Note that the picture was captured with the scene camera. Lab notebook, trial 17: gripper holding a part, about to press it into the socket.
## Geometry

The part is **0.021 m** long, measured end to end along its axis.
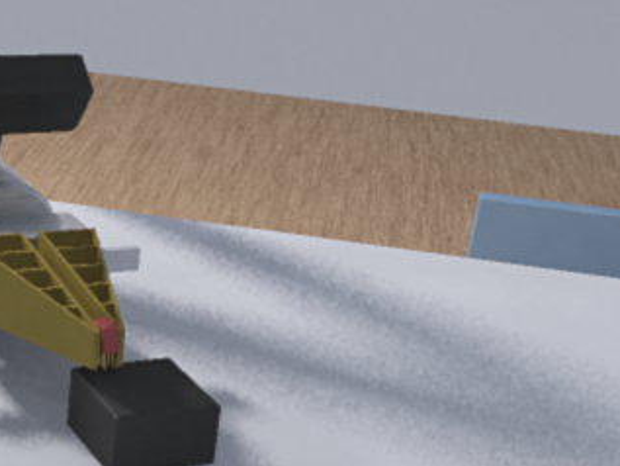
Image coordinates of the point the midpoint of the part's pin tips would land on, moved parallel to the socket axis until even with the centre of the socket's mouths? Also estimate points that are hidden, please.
(105, 369)
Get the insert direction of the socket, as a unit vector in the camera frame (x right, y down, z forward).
[-0.07, 0.90, 0.42]
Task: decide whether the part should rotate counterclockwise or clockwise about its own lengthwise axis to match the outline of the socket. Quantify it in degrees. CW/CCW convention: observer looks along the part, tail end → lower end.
Unclear from this view: somewhere between 30° clockwise and 19° counterclockwise. I'd look again from closer, or from another side.
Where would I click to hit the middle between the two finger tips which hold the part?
(108, 349)
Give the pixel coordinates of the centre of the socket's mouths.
(105, 368)
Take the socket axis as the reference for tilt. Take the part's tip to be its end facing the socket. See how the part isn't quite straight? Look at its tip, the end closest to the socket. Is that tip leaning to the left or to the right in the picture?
Right
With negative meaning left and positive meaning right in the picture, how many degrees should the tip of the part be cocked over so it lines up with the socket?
-6°
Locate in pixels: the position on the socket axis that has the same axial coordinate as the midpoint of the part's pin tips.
(105, 364)
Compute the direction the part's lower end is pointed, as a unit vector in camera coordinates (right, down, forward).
[0.04, 0.91, 0.42]
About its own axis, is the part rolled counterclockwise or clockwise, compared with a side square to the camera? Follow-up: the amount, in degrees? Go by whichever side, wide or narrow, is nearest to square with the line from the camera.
Hard to tell from this view: probably between 14° counterclockwise and 63° counterclockwise. I'd look again from closer, or from another side.
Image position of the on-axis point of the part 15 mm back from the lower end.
(105, 334)
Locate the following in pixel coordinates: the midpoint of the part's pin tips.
(106, 364)
